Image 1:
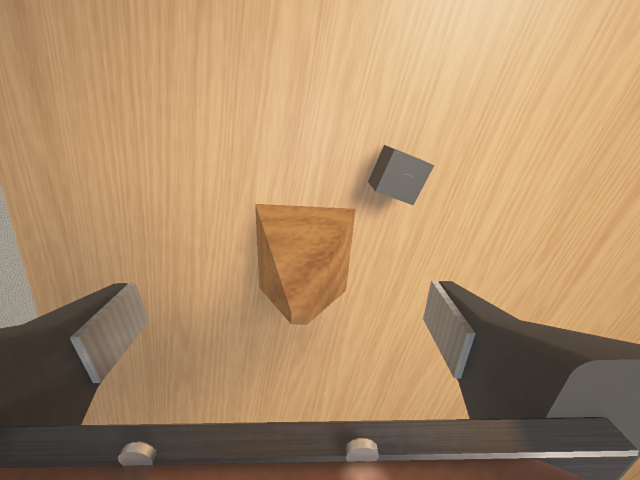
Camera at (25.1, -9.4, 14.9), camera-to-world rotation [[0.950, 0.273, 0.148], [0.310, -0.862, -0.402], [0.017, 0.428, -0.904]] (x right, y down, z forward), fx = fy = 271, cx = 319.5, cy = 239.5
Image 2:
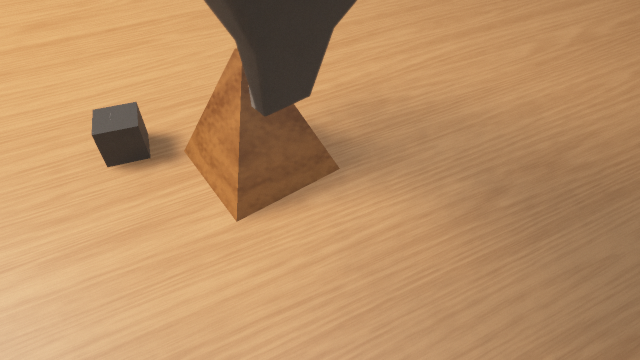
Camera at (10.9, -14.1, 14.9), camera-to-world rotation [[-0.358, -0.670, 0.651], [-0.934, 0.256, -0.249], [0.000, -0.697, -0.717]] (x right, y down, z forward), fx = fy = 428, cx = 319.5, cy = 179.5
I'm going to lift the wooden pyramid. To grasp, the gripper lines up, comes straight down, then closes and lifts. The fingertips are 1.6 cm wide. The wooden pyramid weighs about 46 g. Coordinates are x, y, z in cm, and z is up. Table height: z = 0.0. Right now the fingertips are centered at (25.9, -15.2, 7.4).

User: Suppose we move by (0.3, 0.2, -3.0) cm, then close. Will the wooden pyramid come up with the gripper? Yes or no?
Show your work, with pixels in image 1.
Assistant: Open fingertips: (190, 257) and (408, 256)
Their height above the table: 4.4 cm
Way in: clear.
Between the pads: nothing. They close 0.1 cm to the side of it.
Answer: No
